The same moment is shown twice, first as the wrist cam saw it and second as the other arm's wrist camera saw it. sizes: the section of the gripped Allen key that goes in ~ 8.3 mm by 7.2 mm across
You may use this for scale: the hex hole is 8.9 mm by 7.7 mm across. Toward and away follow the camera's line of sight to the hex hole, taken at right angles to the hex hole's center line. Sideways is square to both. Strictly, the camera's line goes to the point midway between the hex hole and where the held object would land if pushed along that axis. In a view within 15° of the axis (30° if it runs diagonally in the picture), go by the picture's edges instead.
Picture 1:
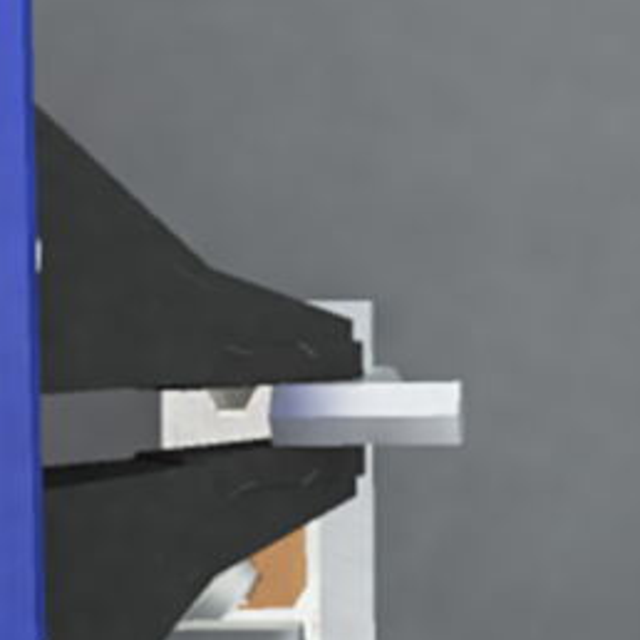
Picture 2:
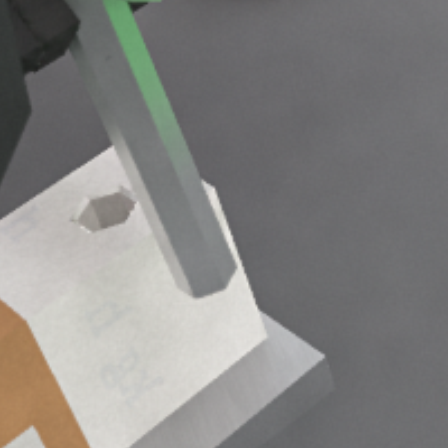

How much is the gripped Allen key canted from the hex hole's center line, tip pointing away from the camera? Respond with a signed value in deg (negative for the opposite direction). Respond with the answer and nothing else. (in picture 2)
-5

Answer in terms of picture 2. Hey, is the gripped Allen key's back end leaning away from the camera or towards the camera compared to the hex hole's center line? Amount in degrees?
away, 5°

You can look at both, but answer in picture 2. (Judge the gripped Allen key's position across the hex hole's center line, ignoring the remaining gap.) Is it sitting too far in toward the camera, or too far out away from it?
Too far in toward the camera

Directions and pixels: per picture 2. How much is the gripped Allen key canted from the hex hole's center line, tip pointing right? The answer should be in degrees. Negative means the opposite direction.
2

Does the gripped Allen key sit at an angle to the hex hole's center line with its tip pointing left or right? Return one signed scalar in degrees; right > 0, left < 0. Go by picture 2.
2
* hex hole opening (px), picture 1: [230, 388]
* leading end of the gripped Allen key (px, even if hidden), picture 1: [382, 388]
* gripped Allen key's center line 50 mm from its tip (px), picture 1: [314, 412]
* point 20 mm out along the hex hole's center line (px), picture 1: [201, 396]
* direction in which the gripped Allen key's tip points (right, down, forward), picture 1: [0.10, -0.01, 0.99]
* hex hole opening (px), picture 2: [104, 208]
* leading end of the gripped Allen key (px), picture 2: [209, 280]
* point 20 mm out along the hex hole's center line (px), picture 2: [58, 99]
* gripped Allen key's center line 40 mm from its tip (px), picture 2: [98, 27]
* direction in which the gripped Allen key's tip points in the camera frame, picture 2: [0.22, 0.81, 0.55]
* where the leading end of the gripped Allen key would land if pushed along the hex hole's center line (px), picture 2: [210, 283]
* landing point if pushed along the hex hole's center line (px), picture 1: [382, 388]

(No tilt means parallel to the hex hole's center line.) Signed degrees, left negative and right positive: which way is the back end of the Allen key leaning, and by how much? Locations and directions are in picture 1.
-5°

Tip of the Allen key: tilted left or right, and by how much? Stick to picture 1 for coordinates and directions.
Right by 5°
